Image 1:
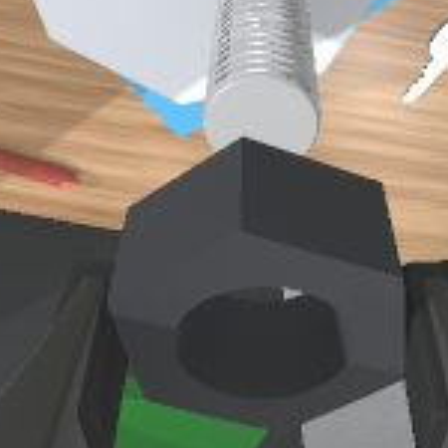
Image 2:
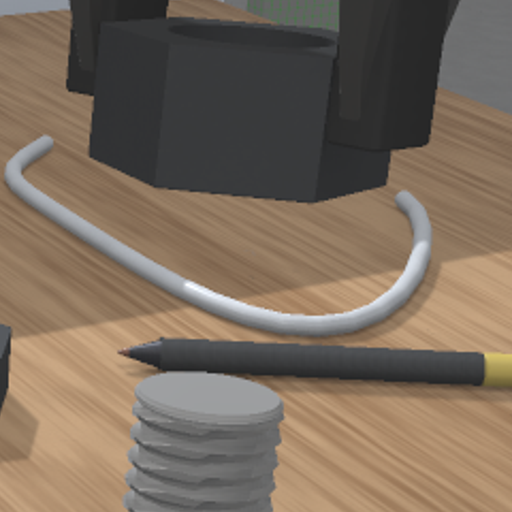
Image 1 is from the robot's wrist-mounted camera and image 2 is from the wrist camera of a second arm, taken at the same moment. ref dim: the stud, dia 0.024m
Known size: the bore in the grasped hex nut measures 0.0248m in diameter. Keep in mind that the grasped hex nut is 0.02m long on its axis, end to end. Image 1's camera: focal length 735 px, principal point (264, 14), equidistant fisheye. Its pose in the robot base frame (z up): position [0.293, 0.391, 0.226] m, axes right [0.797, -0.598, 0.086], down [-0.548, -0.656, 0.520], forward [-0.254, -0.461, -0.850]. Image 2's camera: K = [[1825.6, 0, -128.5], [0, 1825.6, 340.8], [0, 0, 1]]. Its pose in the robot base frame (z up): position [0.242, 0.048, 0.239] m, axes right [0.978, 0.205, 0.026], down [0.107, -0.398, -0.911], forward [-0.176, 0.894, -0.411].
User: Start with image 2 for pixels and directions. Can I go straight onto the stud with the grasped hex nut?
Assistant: Yes. It's lined up and straight, so guide it straight on.
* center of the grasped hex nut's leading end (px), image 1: (262, 249)
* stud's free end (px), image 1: (261, 126)
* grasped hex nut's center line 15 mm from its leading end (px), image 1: (263, 319)
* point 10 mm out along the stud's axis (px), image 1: (261, 156)
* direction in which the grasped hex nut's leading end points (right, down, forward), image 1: [-0.01, -0.42, 0.91]
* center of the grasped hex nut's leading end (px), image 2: (235, 171)
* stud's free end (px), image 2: (209, 392)
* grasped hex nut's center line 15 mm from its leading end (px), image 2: (247, 72)
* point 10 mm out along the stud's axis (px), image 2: (216, 331)
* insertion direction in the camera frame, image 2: [-0.05, 0.96, 0.28]
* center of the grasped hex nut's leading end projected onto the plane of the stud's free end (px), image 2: (210, 393)
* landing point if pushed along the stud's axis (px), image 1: (263, 127)
